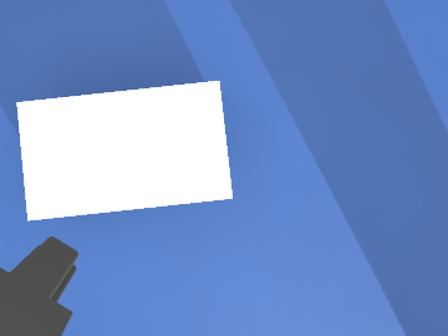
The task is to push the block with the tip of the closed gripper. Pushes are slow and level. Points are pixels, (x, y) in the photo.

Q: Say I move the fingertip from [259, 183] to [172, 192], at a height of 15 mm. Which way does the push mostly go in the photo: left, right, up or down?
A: left

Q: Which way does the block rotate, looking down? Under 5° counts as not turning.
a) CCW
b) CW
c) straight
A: b
